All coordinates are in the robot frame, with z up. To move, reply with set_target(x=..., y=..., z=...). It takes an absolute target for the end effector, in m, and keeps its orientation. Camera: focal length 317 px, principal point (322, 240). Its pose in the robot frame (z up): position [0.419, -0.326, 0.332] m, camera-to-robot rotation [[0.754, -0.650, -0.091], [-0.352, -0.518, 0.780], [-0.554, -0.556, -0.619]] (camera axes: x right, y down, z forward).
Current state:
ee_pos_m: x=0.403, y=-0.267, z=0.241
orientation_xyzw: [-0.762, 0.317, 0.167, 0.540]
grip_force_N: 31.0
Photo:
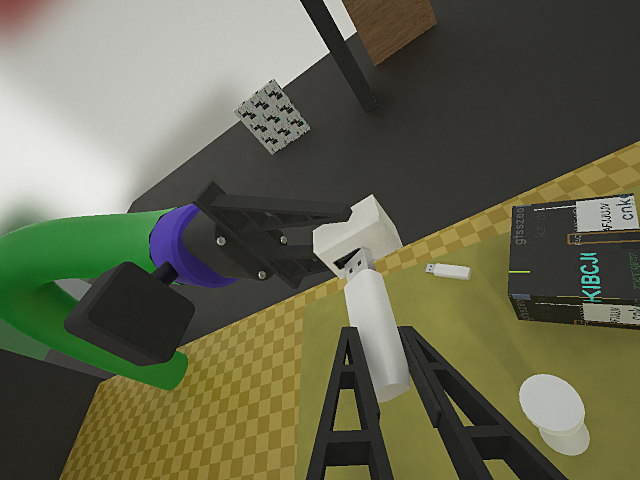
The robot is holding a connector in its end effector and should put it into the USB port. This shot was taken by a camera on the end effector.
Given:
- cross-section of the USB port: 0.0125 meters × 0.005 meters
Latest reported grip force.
31.0 N
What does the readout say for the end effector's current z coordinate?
0.241
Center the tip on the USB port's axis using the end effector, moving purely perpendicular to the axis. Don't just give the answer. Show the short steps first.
Now at x=0.403, y=-0.267, z=0.241
Move by x=-0.003, y=0.001, z=0.000
x: 0.403 - 0.003 = 0.400
y: -0.267 + 0.001 = -0.266
z: 0.241 + 0.000 = 0.241
Final answer: set_target(x=0.400, y=-0.266, z=0.241)
